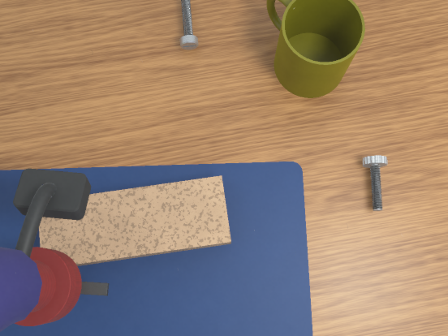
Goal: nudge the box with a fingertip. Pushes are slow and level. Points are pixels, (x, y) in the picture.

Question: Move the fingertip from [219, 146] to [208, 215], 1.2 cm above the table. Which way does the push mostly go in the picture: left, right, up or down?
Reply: down

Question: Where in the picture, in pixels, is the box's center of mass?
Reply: [135, 223]

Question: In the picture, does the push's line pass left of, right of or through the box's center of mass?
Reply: Right of it

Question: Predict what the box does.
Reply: It slides, and turns clockwise by about 20° (seen from above).
